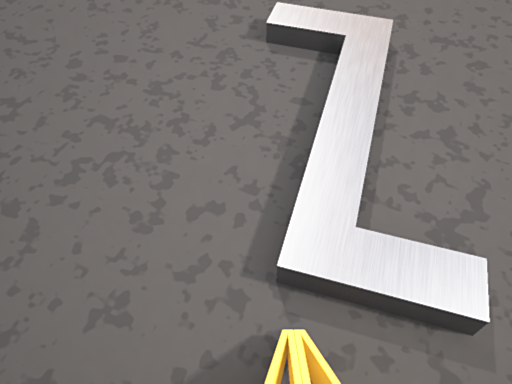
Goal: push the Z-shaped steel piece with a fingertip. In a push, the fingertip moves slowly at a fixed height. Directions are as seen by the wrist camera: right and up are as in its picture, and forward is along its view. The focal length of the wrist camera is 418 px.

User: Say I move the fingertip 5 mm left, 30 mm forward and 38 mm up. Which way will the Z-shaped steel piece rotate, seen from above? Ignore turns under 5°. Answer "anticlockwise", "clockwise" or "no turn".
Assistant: clockwise

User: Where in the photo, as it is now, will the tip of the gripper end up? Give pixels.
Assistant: (270, 197)

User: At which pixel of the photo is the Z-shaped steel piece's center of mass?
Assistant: (347, 122)

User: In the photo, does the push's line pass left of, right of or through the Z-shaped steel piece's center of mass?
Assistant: Left of it

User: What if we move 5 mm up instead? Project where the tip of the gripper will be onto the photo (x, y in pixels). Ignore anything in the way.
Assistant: (293, 320)
